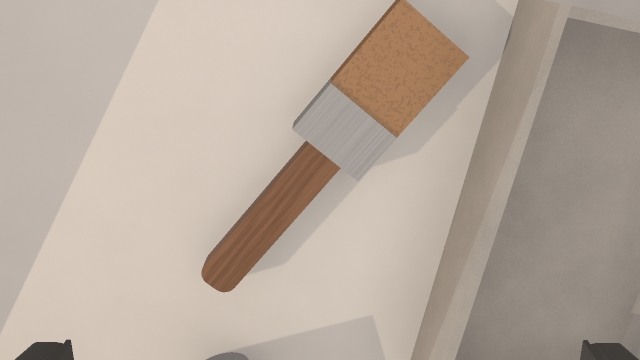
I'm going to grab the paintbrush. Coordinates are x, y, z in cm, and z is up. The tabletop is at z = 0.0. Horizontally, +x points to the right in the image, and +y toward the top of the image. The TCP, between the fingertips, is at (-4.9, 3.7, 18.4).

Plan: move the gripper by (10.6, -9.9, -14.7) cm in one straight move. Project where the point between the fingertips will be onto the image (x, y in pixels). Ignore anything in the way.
(562, 349)

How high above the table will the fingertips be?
3.7 cm

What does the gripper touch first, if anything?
The tray

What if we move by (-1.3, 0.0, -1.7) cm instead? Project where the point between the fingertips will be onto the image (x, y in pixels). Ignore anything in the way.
(259, 306)
